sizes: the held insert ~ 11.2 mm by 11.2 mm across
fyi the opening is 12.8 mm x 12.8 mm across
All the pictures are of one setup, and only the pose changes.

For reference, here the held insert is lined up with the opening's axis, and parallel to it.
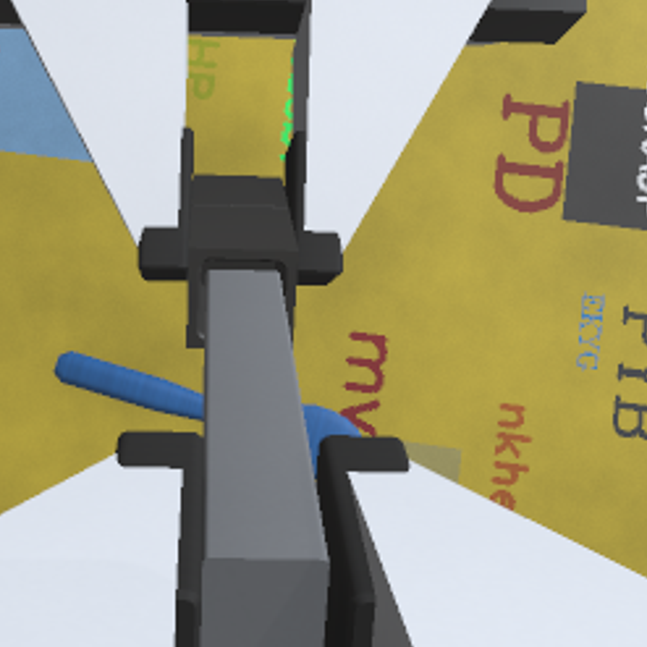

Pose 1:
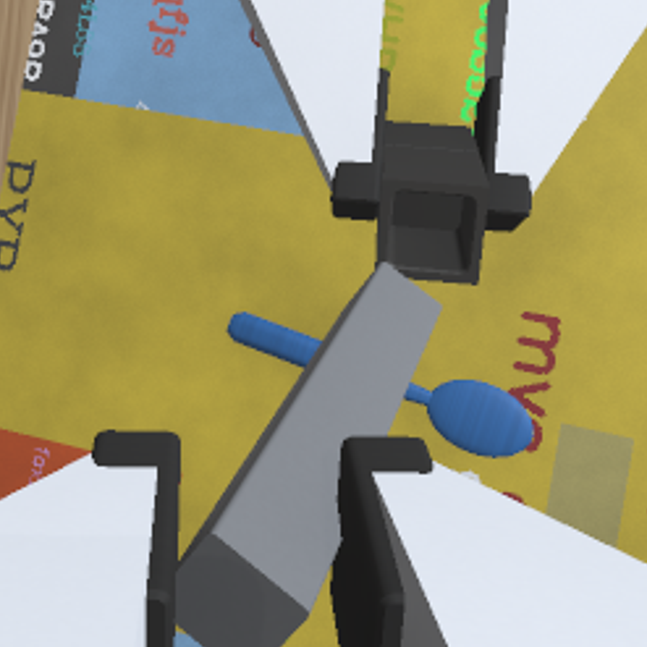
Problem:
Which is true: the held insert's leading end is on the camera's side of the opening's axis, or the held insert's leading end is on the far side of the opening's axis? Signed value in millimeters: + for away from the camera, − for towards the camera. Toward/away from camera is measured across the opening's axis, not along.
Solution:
+6.6
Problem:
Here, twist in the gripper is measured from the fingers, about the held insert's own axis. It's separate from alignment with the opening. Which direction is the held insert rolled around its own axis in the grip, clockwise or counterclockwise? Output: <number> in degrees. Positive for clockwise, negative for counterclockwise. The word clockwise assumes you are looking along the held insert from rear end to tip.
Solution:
+30.3
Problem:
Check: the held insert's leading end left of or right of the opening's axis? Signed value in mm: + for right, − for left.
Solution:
-6.6
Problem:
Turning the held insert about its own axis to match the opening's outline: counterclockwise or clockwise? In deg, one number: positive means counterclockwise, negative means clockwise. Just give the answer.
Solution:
+30.7
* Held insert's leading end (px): [391, 309]
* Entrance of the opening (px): [431, 232]

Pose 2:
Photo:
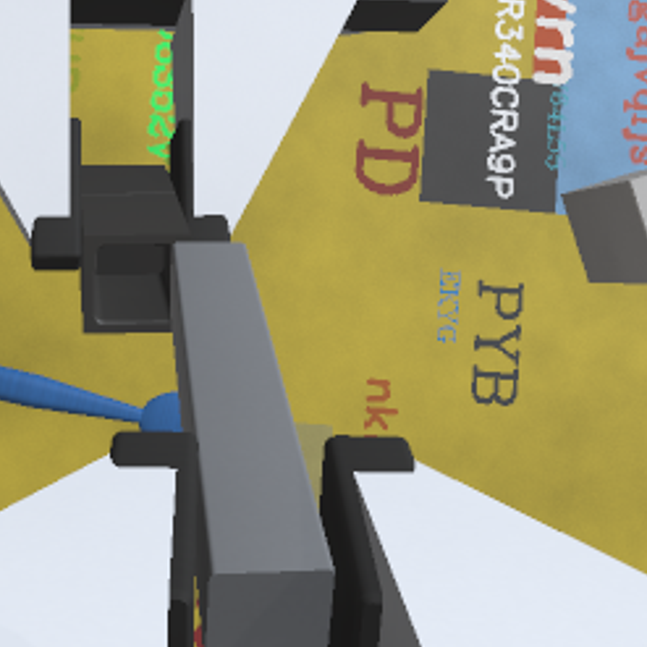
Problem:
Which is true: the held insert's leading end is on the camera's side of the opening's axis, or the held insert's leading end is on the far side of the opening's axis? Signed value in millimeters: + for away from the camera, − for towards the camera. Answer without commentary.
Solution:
-1.7
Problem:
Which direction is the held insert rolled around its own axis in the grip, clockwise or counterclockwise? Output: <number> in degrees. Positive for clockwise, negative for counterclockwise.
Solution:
+0.5
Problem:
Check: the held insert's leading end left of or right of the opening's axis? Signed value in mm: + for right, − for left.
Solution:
+10.9
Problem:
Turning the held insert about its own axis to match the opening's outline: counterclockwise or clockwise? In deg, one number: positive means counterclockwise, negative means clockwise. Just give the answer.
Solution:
-0.6
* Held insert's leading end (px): [207, 276]
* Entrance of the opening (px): [136, 284]

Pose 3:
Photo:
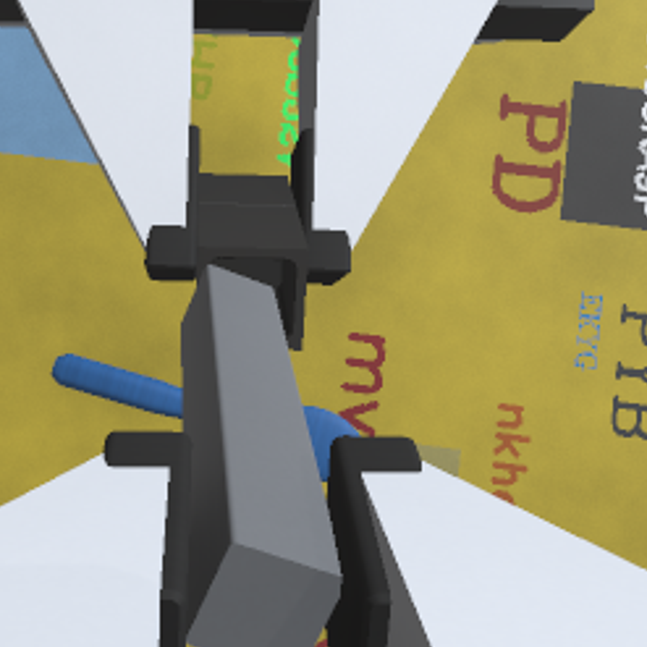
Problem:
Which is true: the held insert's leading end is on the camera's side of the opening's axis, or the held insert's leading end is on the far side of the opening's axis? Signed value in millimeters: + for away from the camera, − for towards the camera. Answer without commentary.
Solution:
+0.8
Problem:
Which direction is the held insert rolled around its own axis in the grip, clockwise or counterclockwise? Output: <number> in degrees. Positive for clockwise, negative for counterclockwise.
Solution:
+20.3
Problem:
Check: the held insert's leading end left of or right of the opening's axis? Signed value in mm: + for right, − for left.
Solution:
-3.8
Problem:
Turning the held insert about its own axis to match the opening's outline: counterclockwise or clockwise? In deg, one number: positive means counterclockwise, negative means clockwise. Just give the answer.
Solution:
+20.3
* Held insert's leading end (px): [226, 307]
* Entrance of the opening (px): [251, 299]

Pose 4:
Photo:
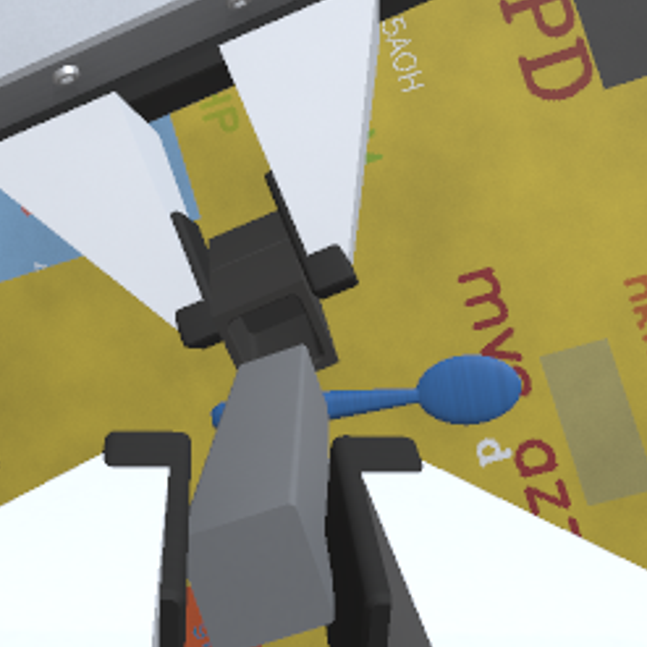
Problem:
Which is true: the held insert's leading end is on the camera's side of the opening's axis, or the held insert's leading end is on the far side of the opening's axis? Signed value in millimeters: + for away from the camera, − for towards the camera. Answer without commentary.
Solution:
+0.2
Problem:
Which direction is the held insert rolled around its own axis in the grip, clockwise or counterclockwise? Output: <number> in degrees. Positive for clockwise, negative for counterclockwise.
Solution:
-21.2
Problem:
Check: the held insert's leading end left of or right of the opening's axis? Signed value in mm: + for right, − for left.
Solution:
-0.3
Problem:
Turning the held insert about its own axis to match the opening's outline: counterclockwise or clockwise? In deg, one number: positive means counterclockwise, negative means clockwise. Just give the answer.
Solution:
+3.8
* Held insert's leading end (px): [282, 388]
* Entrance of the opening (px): [276, 340]

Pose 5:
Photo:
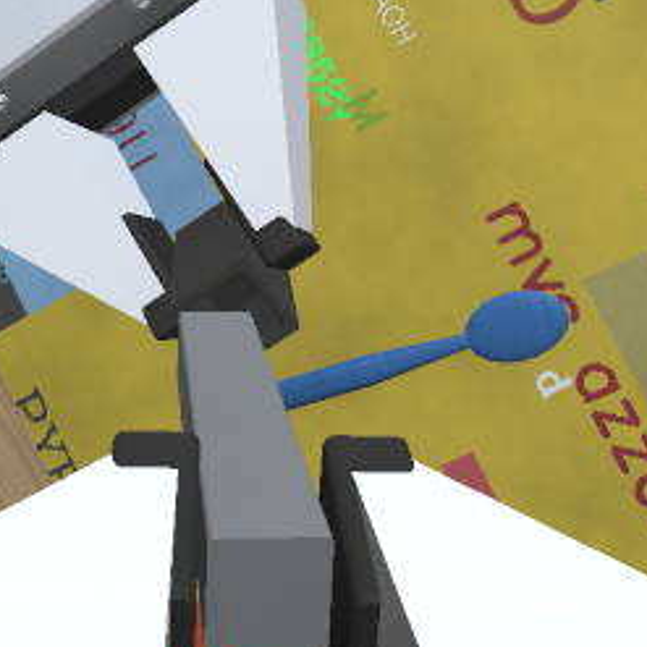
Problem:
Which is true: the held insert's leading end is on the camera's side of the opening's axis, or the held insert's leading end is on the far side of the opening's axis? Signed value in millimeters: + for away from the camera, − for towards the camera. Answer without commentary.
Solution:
-5.2
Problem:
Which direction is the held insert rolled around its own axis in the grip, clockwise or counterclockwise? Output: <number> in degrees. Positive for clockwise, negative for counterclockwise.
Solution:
-0.2
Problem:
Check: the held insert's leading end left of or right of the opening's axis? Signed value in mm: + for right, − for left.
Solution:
-3.4
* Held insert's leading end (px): [214, 346]
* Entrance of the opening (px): [234, 318]

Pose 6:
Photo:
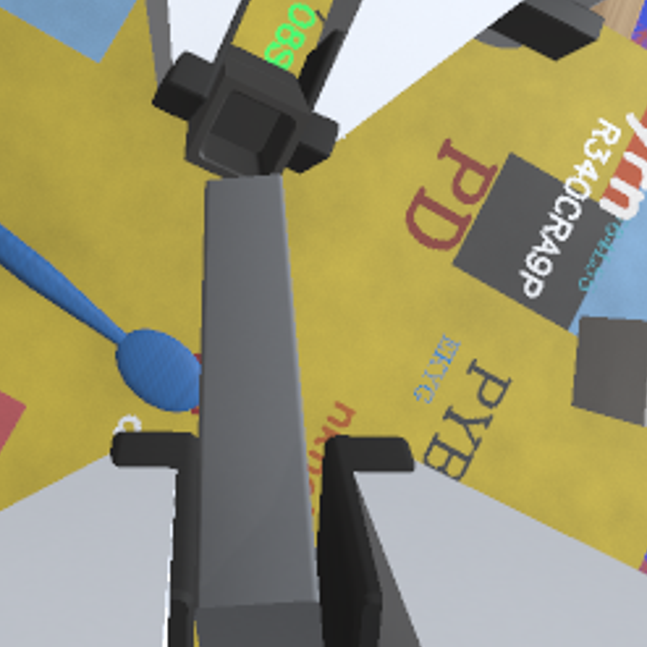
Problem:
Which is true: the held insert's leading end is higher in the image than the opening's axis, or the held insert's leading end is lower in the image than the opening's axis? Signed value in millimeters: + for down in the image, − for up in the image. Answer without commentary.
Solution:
+3.0
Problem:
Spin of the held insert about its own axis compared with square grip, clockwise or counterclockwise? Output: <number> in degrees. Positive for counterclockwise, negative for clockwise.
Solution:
+7.7
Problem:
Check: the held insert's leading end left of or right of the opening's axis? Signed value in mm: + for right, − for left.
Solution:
-1.1
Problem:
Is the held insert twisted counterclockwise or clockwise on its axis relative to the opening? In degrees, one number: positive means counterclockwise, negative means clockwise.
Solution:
+31.3
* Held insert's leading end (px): [246, 208]
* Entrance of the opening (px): [247, 138]

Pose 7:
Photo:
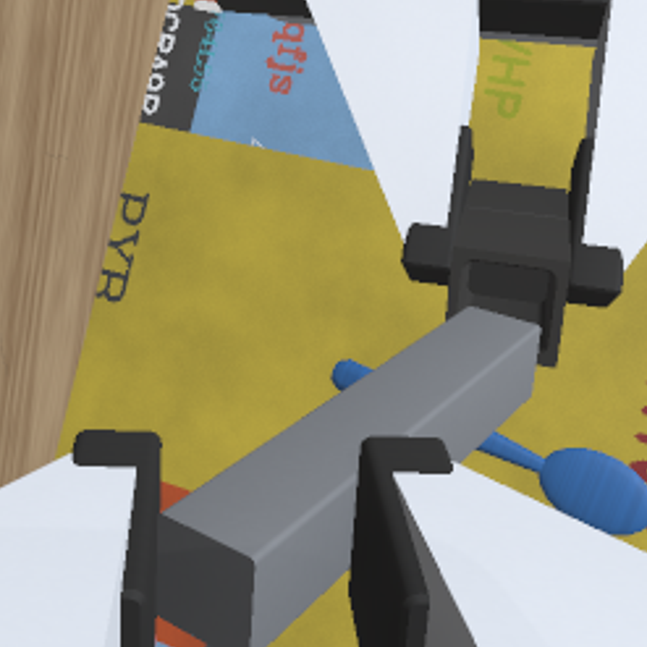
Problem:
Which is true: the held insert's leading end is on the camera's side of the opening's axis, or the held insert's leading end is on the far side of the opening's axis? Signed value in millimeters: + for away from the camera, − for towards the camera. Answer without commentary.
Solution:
+4.6
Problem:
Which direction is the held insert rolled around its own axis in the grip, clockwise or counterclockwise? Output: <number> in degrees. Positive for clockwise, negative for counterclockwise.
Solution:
+0.5
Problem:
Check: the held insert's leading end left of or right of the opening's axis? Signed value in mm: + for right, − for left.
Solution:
-0.1
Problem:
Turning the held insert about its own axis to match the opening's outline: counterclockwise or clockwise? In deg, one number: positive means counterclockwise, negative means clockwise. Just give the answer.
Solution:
0.0
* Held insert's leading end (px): [498, 351]
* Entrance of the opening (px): [504, 307]
